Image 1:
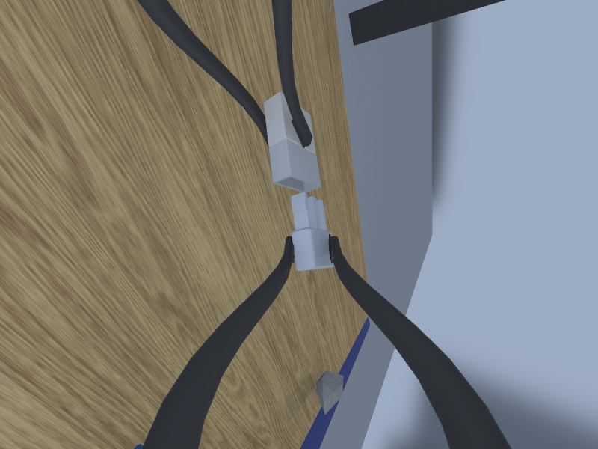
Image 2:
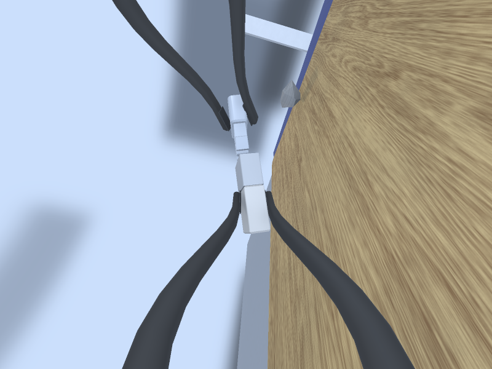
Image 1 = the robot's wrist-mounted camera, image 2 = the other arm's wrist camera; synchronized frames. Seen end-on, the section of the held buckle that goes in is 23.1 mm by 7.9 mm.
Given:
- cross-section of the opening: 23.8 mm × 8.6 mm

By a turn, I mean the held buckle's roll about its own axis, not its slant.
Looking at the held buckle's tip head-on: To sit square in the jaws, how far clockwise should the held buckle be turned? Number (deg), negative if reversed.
-29
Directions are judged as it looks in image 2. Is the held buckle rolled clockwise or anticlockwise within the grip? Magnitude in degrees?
Clockwise, 29°
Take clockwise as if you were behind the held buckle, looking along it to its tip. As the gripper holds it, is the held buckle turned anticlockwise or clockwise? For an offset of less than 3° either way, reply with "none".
Anticlockwise
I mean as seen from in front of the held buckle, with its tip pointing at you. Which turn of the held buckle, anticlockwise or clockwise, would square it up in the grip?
Anticlockwise
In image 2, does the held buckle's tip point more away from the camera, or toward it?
Toward
